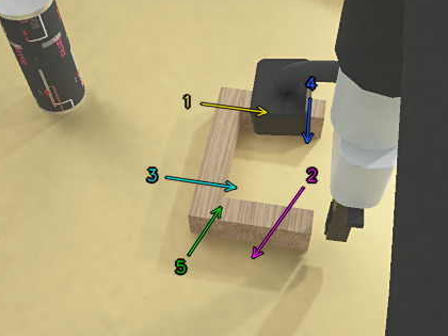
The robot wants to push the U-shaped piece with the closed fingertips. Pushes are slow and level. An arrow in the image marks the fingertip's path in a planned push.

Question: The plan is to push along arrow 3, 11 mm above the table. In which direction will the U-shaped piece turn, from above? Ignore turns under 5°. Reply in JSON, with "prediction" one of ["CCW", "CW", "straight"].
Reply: {"prediction": "CCW"}
